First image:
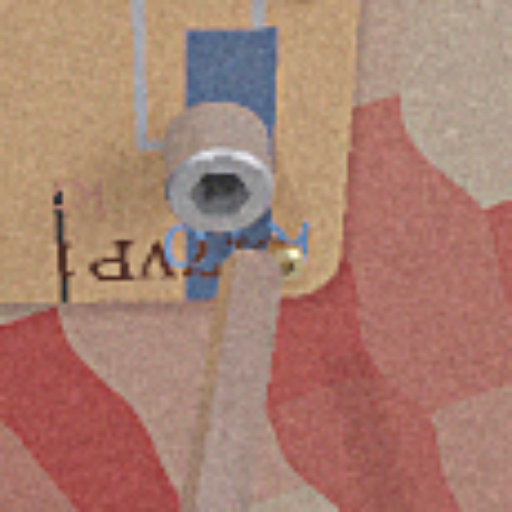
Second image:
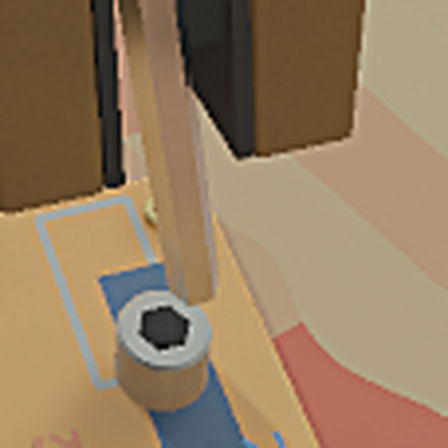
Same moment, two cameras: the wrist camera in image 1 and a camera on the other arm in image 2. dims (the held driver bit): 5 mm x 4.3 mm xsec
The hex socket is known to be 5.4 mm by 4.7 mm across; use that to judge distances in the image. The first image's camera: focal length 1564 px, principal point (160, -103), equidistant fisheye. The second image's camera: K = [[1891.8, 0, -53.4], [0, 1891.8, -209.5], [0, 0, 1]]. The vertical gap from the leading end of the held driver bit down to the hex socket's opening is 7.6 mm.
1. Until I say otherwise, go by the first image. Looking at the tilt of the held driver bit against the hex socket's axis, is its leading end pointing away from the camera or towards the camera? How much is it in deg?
towards, 8°
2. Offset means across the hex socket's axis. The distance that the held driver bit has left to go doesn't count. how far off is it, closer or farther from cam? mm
farther, 1.2 mm
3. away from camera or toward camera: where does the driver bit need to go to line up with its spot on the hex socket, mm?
toward camera, 1.2 mm
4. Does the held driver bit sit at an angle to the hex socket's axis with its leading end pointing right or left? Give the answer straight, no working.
right
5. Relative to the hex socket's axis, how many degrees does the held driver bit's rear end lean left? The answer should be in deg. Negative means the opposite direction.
11
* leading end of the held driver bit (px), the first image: (252, 264)
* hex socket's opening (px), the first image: (219, 195)
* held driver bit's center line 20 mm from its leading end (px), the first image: (220, 475)
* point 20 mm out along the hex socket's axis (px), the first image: (232, 368)
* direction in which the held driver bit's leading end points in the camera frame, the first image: [0.15, -0.61, 0.77]
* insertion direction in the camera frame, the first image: [-0.02, -0.49, 0.87]
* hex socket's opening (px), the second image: (164, 327)
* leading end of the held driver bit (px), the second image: (194, 284)
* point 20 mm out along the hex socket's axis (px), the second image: (172, 196)
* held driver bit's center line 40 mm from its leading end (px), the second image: (160, 64)
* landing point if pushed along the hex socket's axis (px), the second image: (190, 331)
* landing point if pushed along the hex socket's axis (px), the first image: (247, 204)
